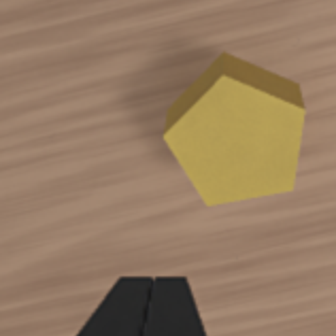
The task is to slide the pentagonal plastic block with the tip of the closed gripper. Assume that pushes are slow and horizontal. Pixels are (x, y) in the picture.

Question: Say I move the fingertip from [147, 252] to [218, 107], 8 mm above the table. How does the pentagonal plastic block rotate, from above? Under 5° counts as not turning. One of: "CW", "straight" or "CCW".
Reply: CW
